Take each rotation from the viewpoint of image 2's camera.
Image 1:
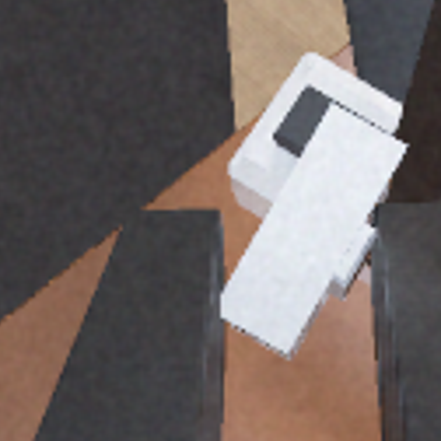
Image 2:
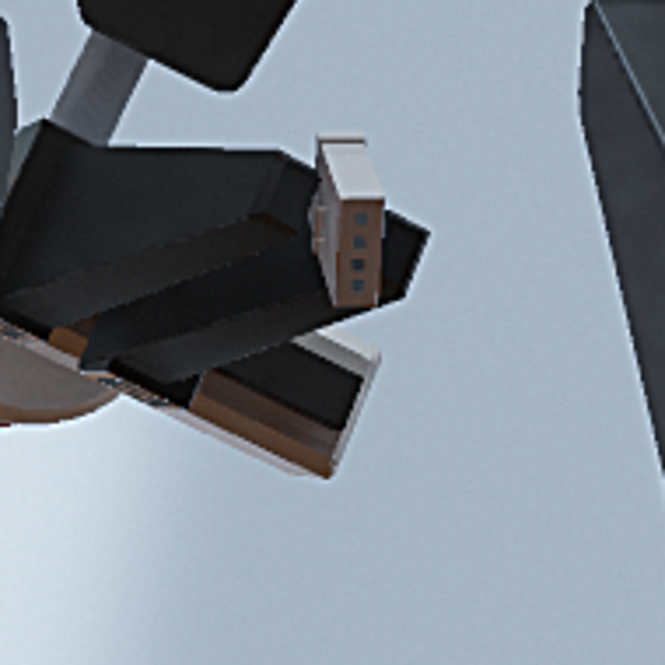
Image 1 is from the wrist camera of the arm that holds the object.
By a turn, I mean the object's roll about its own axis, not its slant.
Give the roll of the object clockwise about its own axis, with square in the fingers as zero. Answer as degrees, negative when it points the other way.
-31
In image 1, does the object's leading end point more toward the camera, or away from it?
Away
